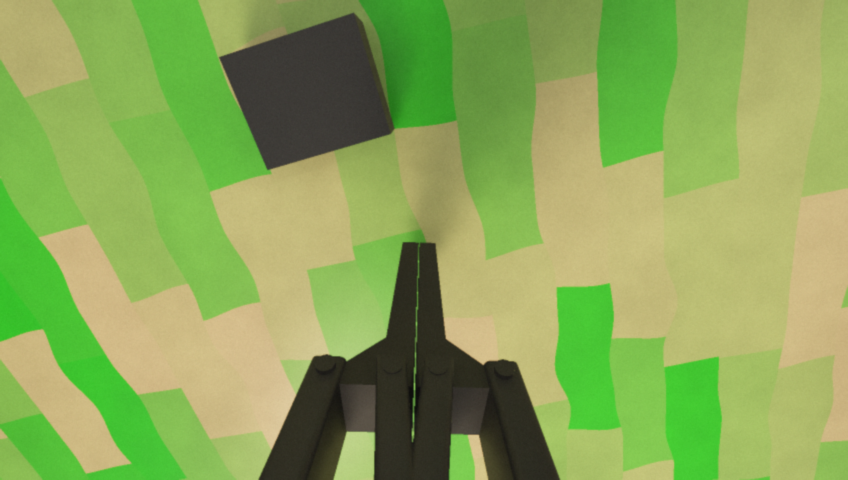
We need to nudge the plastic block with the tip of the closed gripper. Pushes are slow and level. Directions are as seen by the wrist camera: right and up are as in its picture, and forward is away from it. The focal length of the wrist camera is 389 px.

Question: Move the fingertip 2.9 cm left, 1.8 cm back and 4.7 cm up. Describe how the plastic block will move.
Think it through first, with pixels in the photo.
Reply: The push goes from (418, 265) to (322, 114).
In the photo, it goes mostly up.
The center of mass is at (315, 96).
The push's line passes through the center of mass.
Pushing up, through the center of mass, slides it with almost no turn.
Answer: It slides along with almost no turn.

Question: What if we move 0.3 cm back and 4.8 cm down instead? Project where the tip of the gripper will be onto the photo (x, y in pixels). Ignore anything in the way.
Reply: (418, 405)

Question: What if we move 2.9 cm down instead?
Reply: (419, 346)

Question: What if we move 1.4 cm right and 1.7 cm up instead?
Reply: (458, 216)

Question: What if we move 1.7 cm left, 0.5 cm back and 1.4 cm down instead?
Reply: (368, 305)
